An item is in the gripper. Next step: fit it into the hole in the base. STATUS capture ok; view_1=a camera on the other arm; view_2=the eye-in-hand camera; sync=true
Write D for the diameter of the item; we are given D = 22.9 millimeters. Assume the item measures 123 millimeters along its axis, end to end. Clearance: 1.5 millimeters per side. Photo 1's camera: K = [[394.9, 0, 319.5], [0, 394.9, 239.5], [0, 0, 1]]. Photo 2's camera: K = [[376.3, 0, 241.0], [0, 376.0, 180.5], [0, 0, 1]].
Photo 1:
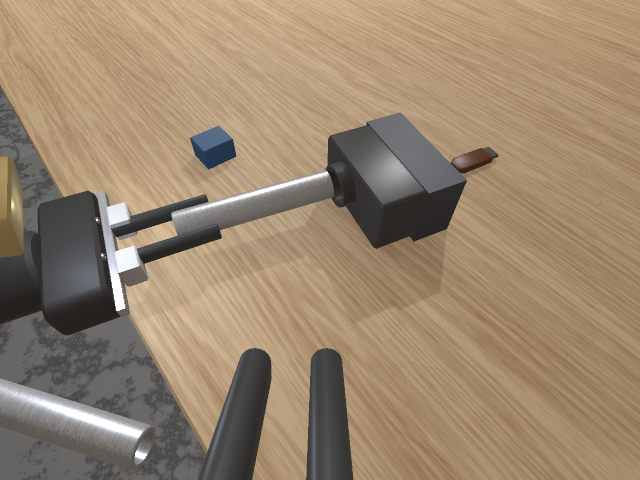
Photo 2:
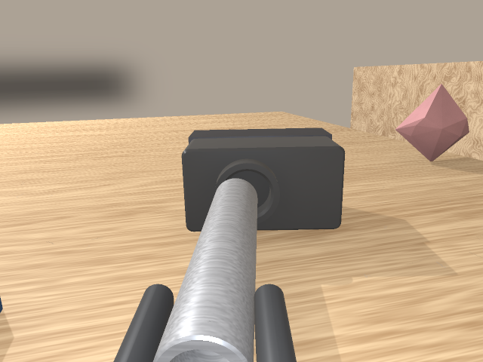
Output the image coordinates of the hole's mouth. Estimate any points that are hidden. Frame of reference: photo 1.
(334, 186)

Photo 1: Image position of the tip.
(328, 184)

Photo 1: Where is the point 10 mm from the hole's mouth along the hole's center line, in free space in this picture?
(323, 190)

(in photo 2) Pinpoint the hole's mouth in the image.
(247, 195)

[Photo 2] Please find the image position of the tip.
(236, 198)

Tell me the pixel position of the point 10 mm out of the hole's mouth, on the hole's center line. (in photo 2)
(247, 201)

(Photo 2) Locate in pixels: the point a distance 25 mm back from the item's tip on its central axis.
(232, 216)

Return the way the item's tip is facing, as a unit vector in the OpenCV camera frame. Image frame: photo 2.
[0.05, -0.28, 0.96]

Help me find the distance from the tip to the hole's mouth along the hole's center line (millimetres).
2.4

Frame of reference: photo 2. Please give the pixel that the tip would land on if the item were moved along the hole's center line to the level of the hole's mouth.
(236, 197)

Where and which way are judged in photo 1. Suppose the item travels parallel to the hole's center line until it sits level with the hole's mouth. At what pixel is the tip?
(331, 183)

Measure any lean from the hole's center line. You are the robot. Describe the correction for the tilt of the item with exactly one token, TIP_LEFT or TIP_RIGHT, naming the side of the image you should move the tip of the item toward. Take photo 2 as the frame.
TIP_LEFT

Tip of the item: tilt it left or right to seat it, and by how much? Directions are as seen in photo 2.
Left by 2.8°

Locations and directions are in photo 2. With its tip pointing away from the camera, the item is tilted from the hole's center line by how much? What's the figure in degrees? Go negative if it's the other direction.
-0.7

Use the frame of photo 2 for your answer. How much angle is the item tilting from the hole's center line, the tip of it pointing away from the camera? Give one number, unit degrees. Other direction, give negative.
-0.7

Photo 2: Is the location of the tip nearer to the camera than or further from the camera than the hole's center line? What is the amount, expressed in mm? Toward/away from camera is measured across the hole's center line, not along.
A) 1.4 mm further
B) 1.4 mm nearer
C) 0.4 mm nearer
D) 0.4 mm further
A
